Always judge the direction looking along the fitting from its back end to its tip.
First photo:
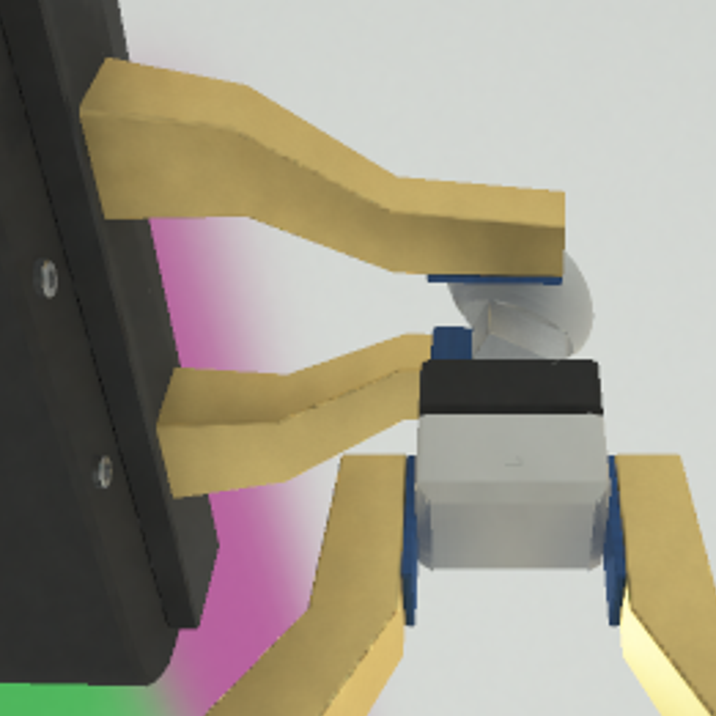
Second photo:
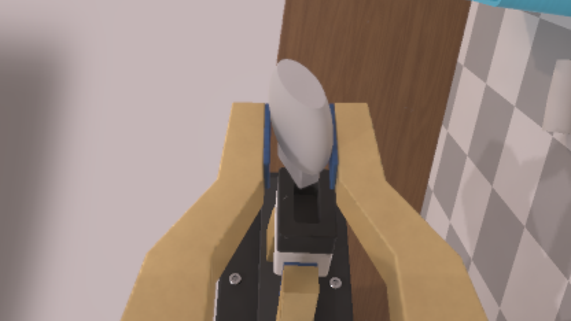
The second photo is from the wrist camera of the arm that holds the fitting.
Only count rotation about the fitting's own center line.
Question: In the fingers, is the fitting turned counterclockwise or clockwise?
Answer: Counterclockwise
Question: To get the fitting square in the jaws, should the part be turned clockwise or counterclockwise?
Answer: Clockwise
